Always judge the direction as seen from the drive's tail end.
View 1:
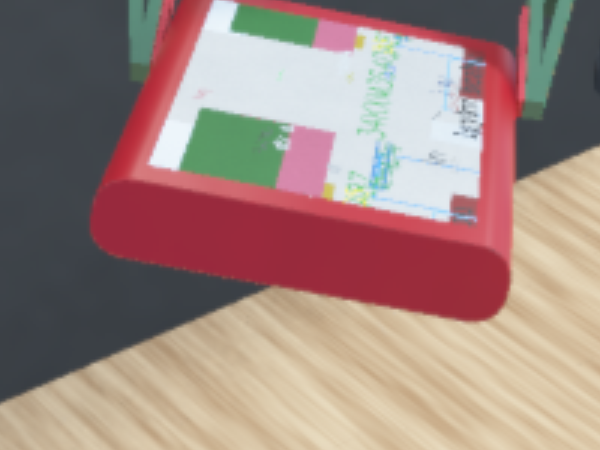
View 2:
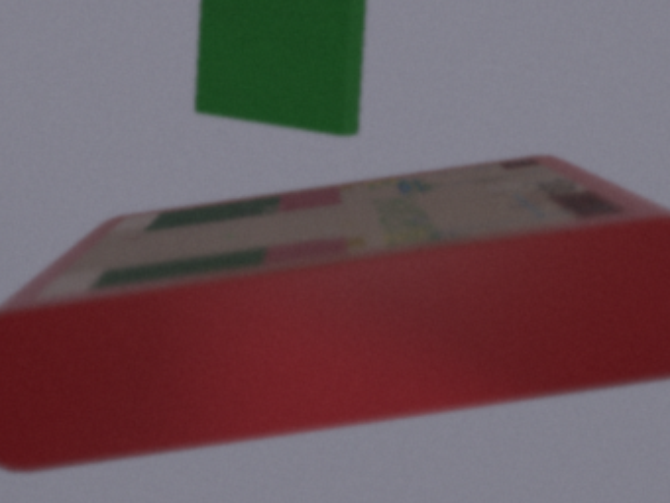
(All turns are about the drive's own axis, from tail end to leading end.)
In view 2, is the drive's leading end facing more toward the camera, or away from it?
away

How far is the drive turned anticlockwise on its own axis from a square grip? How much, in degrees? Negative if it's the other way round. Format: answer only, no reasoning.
6
